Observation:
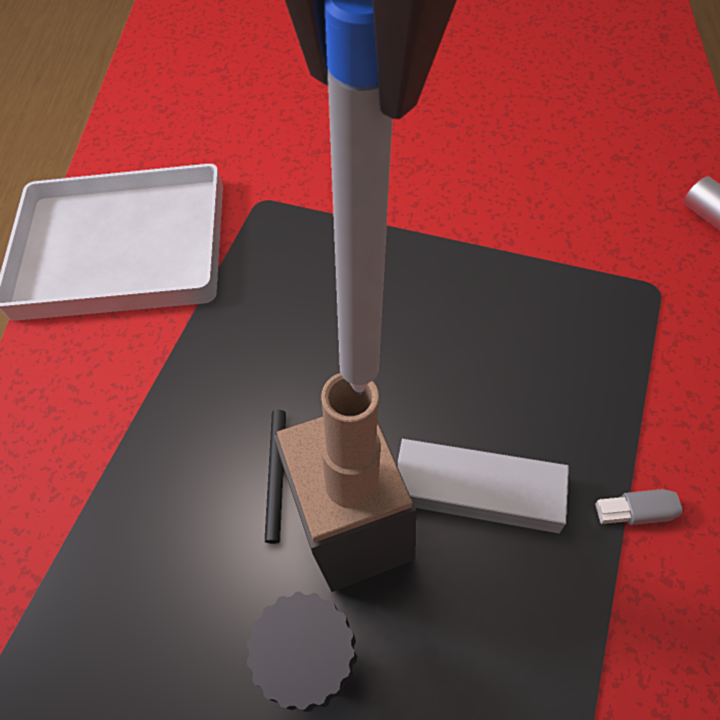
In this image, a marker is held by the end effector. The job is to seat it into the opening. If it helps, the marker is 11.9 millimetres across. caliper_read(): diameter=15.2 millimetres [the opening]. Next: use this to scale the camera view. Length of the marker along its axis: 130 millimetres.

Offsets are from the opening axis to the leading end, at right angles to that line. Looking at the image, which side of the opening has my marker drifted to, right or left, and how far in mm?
Right, 3.0 mm

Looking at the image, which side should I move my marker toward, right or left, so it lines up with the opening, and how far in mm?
Left, 3.0 mm

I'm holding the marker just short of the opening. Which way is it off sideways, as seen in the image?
Right.

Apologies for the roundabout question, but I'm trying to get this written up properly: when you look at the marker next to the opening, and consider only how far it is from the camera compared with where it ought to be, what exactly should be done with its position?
Move it farther from the camera
